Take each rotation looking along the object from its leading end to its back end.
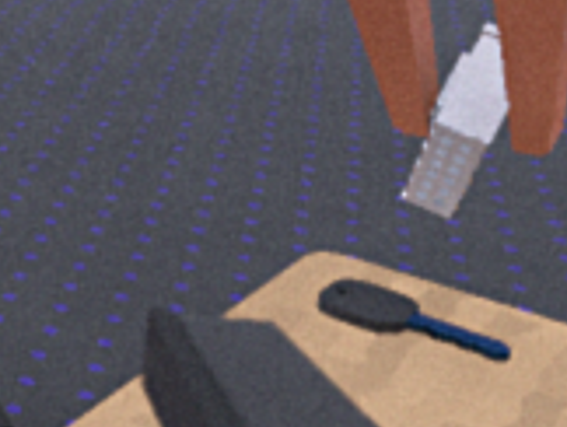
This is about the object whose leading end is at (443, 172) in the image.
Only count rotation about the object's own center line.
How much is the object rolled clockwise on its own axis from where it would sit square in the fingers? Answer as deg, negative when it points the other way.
+22
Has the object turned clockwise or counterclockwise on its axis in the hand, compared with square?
Clockwise
